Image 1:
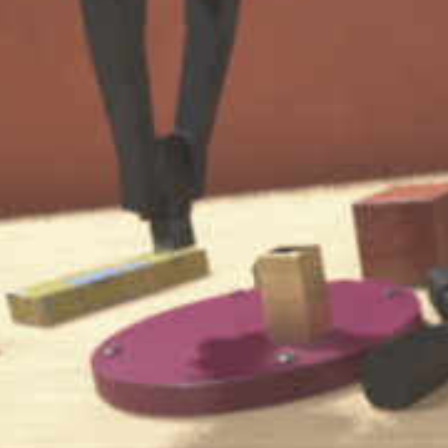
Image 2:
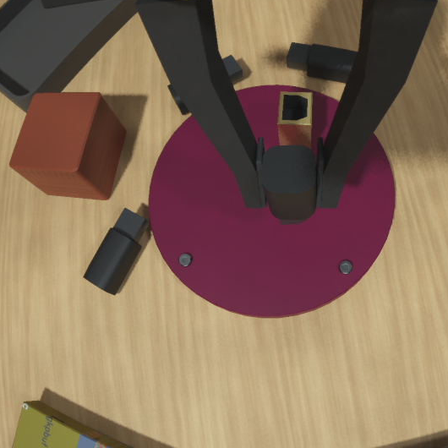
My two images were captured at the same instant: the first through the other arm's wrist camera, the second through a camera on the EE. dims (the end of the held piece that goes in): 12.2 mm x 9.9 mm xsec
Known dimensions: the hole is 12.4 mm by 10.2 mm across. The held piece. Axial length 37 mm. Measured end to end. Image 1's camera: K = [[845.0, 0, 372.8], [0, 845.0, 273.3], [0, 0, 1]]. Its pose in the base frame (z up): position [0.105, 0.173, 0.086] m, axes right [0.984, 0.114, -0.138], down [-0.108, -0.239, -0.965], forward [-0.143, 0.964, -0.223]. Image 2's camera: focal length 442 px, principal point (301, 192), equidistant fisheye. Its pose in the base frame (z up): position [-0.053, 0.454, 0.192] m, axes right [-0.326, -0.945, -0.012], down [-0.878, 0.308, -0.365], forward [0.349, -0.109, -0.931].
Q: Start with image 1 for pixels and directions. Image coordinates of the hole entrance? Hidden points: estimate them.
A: (287, 249)

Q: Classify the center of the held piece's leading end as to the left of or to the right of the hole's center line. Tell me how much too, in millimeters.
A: Left, 36 mm

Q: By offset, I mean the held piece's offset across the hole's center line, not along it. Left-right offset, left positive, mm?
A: 36 mm

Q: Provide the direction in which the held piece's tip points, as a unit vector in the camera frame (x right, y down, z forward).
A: [0.15, 0.97, 0.20]

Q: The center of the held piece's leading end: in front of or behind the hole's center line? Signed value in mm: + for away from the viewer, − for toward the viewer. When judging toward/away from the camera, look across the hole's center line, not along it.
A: 27

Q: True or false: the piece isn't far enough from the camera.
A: False

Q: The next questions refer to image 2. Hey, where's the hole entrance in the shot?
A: (295, 107)

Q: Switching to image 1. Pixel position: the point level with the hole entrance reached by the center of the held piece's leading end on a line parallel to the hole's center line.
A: (174, 254)

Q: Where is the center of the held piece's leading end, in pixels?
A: (173, 249)

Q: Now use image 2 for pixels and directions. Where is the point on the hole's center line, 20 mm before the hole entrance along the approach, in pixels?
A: (293, 78)

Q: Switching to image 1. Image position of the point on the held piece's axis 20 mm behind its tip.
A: (161, 190)

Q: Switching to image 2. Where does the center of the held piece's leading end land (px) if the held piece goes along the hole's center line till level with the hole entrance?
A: (294, 210)

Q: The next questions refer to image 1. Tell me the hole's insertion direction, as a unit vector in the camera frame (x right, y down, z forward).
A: [0.14, 0.97, 0.22]

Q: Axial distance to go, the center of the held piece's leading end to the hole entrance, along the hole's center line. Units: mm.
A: 2 mm

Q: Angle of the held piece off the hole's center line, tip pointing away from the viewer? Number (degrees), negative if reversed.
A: -2

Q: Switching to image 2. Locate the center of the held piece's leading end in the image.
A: (294, 208)

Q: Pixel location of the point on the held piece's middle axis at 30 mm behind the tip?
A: (289, 178)
